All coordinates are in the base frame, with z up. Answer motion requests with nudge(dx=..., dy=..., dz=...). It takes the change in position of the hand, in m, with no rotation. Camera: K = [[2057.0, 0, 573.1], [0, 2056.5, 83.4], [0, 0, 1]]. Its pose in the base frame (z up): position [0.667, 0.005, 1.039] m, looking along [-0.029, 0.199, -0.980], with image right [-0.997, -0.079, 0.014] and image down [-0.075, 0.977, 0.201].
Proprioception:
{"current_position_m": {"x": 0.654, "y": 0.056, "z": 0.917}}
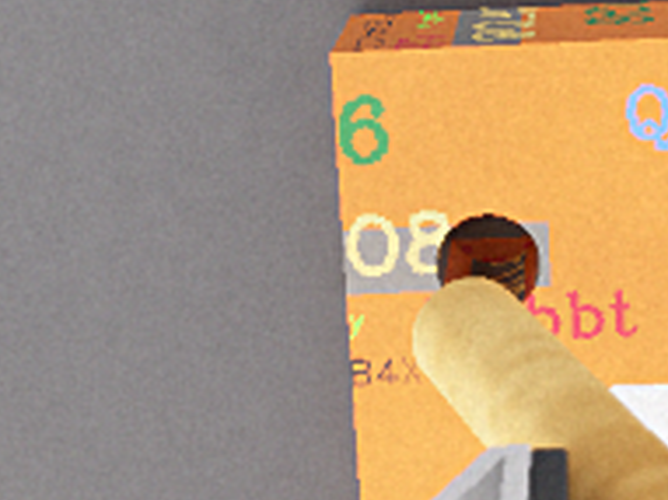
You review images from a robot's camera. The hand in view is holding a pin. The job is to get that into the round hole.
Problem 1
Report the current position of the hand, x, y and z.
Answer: {"x": 0.654, "y": 0.056, "z": 0.917}
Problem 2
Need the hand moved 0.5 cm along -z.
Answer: nudge(dx=0.000, dy=0.000, dz=-0.005)
